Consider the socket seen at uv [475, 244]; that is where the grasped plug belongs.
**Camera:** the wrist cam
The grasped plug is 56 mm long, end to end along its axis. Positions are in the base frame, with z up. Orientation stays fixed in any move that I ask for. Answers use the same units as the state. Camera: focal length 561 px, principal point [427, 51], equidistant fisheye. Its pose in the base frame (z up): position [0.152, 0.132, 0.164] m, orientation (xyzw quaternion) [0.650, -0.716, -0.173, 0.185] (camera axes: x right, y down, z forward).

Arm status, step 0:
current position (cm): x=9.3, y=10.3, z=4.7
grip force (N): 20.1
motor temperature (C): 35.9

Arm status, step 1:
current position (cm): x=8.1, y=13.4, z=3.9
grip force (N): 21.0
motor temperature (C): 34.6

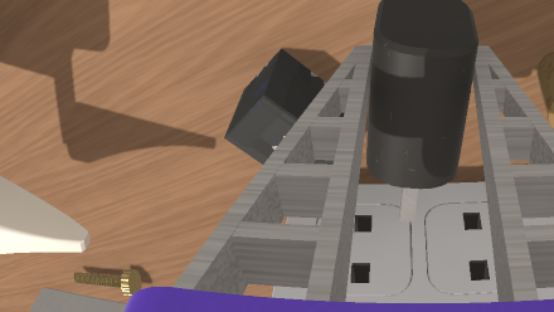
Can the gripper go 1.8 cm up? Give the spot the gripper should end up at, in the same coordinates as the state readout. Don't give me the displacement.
x=8.1, y=13.4, z=5.7
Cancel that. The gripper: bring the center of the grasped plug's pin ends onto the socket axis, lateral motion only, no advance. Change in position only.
x=-0.2, y=-2.2, z=-0.1
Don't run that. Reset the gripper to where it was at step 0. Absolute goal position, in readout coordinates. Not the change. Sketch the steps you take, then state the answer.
Now at x=8.1, y=13.4, z=3.9
Move by x=1.2, y=-3.1, z=0.8
x: 8.1 + 1.2 = 9.3
y: 13.4 - 3.1 = 10.3
z: 3.9 + 0.8 = 4.7
Answer: x=9.3, y=10.3, z=4.7
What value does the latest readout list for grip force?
21.0 N
